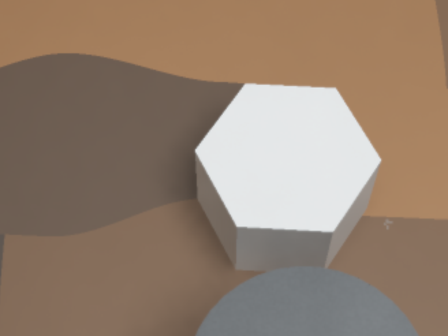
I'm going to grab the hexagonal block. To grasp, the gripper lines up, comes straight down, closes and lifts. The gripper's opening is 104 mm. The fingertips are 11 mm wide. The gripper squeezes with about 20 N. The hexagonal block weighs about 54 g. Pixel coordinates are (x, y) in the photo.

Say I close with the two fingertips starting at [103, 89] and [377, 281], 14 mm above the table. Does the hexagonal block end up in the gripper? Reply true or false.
true
